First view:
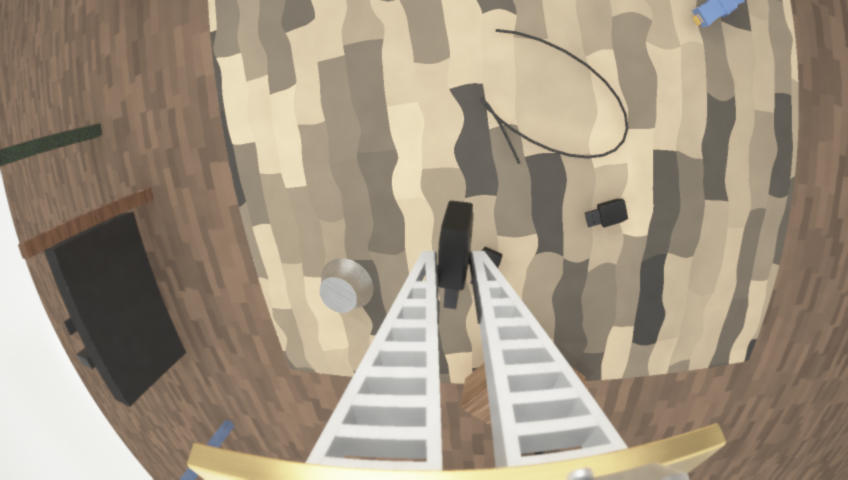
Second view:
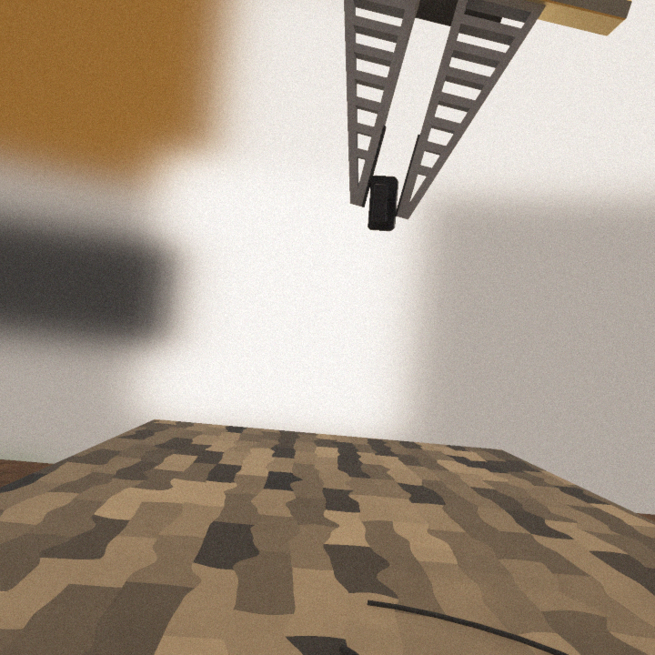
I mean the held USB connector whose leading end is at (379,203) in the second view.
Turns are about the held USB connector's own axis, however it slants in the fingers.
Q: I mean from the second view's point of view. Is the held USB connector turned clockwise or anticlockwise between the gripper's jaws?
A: Anticlockwise
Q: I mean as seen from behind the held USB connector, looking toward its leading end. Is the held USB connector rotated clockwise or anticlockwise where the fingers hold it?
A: Clockwise
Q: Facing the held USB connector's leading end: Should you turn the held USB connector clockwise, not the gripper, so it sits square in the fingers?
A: Yes
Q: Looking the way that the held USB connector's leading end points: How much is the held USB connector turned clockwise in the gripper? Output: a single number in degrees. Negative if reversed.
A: 12
